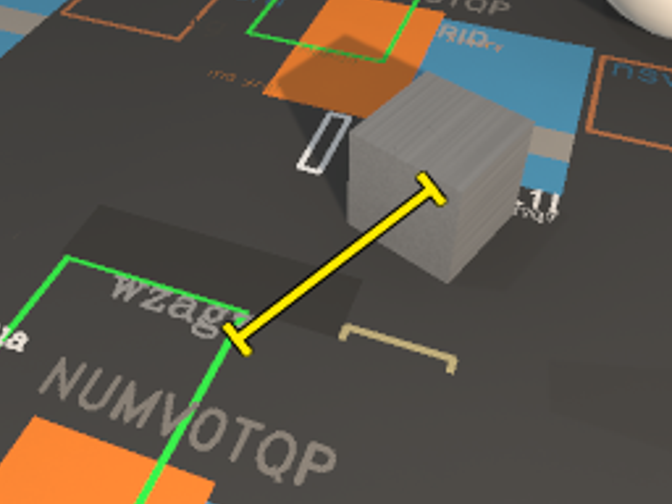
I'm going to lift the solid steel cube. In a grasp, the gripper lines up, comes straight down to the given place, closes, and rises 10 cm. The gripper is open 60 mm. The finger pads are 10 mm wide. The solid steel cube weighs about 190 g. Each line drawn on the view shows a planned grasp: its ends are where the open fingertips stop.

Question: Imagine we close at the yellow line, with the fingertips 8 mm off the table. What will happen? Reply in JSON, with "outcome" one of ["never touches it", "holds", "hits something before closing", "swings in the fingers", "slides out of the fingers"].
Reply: {"outcome": "hits something before closing"}
